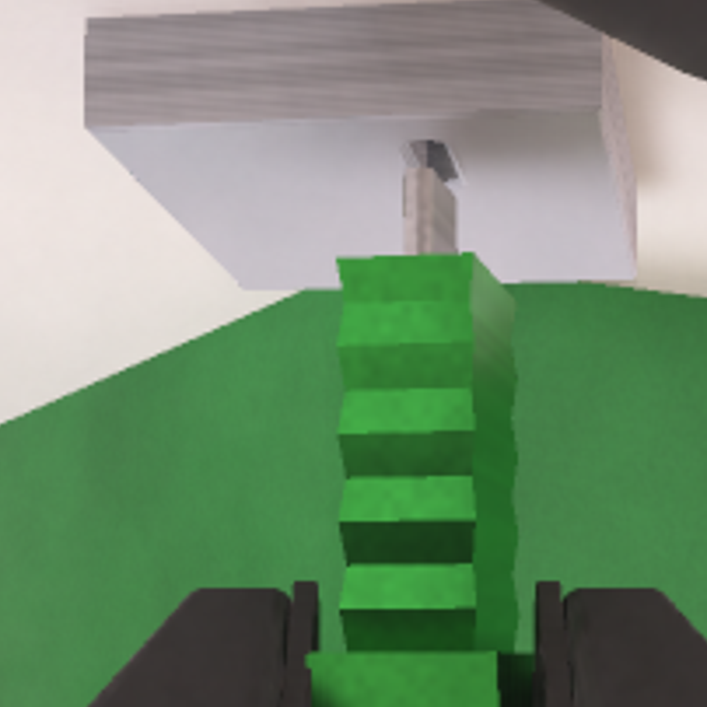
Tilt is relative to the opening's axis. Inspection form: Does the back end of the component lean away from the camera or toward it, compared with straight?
The back end leans 3° away from the camera.
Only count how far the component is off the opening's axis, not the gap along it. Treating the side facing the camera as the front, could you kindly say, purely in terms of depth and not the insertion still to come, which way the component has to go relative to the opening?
Toward the back
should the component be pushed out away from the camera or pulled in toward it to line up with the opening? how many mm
pushed out away from the camera, 10.6 mm
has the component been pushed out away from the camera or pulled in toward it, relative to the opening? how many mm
pulled in toward the camera, 10.6 mm
